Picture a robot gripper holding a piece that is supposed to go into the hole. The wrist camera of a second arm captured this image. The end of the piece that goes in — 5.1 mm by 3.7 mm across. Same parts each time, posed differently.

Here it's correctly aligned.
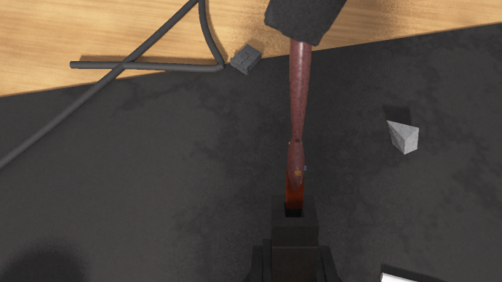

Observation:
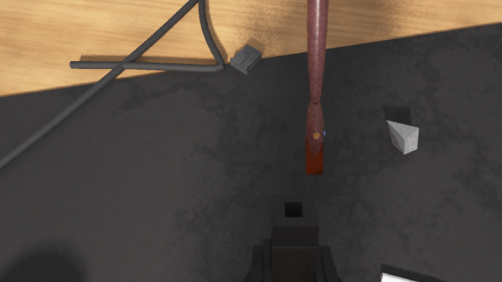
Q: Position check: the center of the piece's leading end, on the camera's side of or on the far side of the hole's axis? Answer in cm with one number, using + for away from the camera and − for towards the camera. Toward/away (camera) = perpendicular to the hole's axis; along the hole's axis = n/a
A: 0.34
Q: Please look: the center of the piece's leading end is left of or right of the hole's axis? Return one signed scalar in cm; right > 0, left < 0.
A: 0.43
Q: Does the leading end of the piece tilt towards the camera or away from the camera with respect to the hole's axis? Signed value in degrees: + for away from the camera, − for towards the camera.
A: 1
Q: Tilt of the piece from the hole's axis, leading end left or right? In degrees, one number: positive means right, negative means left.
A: 2
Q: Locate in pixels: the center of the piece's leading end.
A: (313, 169)
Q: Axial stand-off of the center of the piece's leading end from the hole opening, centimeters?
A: 0.97 cm

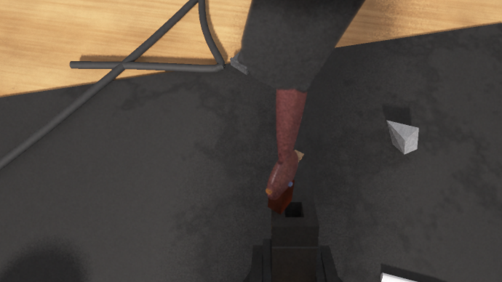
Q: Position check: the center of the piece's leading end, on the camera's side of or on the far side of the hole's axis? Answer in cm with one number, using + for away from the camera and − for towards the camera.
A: 0.03
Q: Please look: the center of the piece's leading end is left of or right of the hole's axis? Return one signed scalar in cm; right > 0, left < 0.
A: -0.34
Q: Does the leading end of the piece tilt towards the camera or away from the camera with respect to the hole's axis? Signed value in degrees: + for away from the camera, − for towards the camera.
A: 19
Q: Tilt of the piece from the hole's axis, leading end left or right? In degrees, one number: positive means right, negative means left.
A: -3
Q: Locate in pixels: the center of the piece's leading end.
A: (279, 204)
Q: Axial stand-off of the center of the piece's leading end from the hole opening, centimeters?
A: 0.11 cm

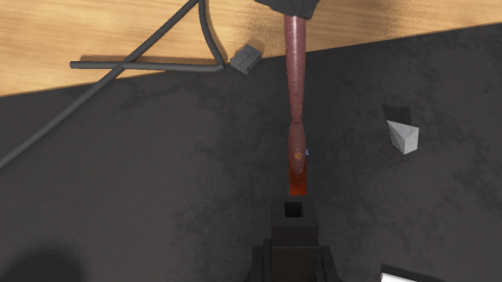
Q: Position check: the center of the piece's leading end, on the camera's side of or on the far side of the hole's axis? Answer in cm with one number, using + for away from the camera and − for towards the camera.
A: -0.10
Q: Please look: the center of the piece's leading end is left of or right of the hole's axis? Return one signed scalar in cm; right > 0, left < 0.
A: 0.08
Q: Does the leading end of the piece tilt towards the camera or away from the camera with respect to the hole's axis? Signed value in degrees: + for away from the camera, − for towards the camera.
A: -1
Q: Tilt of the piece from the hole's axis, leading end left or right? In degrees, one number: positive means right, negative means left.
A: 3
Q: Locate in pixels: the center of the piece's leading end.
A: (297, 189)
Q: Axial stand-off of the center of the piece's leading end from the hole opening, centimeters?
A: 0.67 cm

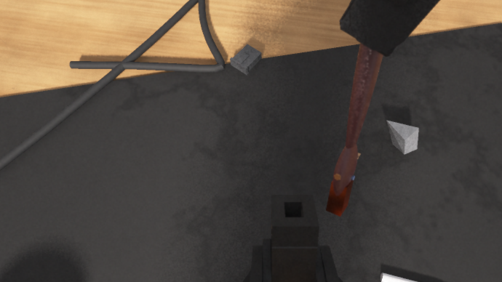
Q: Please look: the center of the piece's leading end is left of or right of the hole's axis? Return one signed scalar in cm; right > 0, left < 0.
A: 1.03
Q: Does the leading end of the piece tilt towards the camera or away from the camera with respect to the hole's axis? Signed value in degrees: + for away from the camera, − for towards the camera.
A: -2
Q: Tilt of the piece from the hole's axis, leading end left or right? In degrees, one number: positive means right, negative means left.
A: -5
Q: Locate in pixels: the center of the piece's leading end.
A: (336, 208)
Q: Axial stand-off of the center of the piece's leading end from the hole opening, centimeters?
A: 0.04 cm

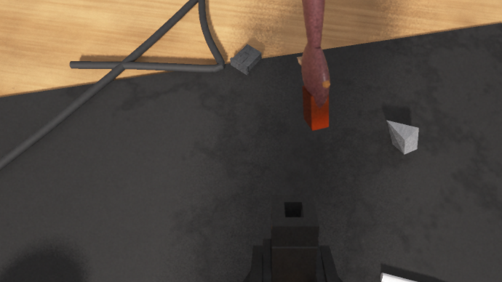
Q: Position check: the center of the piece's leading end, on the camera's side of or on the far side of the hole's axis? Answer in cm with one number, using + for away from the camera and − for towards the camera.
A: 0.05
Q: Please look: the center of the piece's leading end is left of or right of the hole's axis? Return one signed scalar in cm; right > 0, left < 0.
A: 0.40
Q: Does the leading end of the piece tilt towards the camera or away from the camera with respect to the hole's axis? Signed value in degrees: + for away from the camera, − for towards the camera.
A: 9
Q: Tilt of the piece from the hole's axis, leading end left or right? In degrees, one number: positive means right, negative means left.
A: 5
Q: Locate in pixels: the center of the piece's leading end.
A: (315, 123)
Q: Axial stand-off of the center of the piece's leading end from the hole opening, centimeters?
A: 2.30 cm

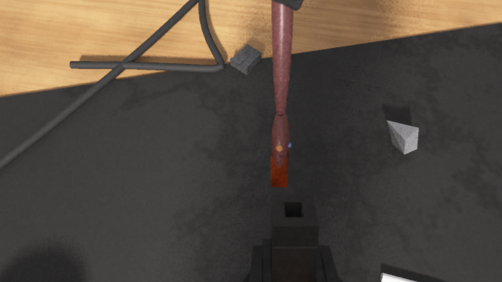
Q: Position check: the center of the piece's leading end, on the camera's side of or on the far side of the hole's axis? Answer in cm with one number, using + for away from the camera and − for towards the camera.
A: -0.05
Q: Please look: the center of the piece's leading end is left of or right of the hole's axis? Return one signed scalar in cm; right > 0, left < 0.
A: -0.36
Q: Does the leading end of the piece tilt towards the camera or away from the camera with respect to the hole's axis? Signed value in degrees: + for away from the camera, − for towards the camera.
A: 0
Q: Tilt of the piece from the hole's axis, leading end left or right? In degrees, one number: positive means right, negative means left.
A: 0
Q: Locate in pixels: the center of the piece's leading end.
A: (279, 181)
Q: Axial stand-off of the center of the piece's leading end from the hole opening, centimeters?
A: 0.83 cm

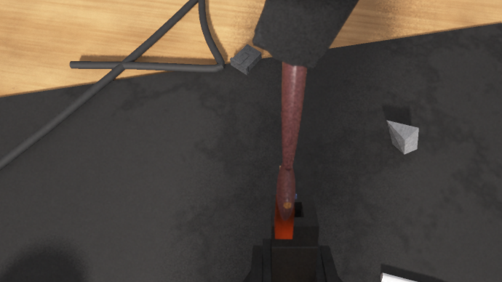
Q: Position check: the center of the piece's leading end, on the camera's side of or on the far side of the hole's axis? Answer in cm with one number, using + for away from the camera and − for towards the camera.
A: -0.82
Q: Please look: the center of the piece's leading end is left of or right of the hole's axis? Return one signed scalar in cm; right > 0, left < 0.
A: -0.23
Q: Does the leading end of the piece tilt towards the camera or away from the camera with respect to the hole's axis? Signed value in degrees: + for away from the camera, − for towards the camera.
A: 1
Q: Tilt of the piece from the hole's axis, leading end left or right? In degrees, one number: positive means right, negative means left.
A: -2
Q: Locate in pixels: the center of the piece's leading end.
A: (283, 231)
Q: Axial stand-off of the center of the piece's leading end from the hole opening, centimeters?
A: 0.03 cm
